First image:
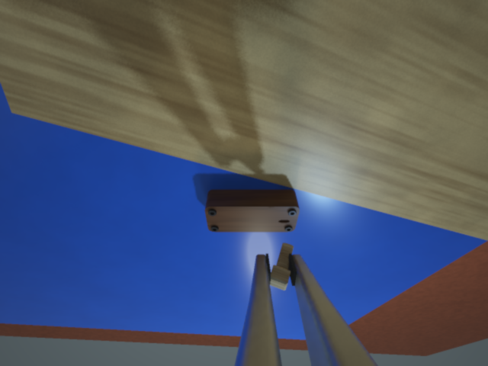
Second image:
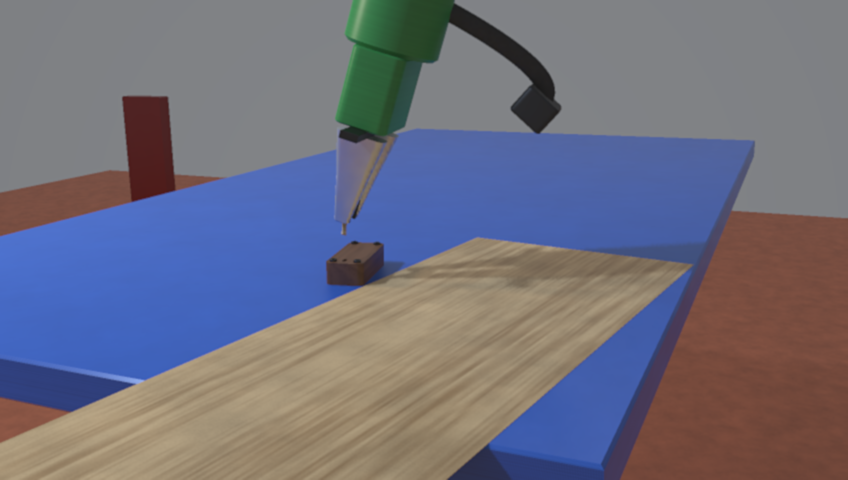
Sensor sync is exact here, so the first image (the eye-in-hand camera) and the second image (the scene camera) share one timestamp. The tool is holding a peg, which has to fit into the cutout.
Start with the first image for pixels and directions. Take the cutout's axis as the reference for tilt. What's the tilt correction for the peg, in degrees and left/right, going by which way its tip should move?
20.8° left
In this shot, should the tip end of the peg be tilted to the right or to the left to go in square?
It should be tilted to the left.
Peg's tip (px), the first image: (288, 244)
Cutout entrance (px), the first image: (284, 221)
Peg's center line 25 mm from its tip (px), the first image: (279, 279)
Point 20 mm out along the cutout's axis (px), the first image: (288, 244)
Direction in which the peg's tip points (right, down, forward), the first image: [0.36, -0.65, 0.67]
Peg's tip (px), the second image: (343, 234)
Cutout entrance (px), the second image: (344, 260)
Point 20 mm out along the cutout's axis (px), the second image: (343, 234)
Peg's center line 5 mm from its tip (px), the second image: (344, 228)
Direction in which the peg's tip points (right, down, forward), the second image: [-0.03, 0.99, -0.13]
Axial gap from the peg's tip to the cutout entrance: 20.2 mm
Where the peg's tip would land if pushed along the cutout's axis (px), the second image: (344, 260)
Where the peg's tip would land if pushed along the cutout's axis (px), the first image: (284, 221)
